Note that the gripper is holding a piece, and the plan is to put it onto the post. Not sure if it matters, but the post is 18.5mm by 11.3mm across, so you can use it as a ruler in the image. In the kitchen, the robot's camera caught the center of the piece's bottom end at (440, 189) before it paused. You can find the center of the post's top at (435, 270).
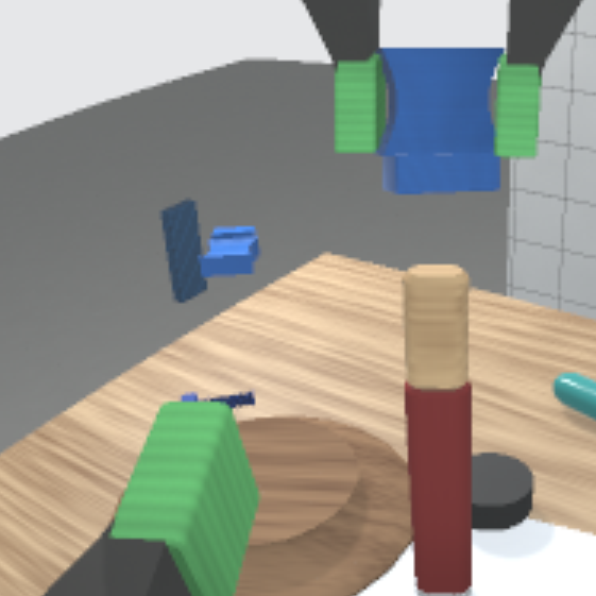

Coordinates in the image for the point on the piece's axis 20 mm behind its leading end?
(439, 116)
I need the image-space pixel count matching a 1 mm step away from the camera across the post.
1.5
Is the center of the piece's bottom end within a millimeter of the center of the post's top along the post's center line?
no
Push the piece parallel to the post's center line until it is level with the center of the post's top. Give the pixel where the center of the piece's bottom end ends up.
(440, 257)
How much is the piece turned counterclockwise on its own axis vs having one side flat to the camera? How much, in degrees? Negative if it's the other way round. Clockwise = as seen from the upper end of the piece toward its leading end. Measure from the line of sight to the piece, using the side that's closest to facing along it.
+15
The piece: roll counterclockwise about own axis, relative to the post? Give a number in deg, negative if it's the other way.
+19
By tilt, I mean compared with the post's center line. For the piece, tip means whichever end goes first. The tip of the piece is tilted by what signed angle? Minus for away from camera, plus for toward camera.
+14°
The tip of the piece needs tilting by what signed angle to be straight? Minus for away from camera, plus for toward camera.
-14°
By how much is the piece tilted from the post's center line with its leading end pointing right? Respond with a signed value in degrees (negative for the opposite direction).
+1
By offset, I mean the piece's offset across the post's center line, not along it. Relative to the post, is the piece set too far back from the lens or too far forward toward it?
Too far back from the lens, 9.0 mm.
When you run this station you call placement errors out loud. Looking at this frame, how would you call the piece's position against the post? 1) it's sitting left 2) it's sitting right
2
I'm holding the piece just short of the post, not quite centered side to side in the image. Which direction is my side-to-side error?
Rightward.
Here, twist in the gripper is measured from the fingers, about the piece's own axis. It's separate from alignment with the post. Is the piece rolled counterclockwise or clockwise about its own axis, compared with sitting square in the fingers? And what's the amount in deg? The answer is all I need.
18 deg counterclockwise
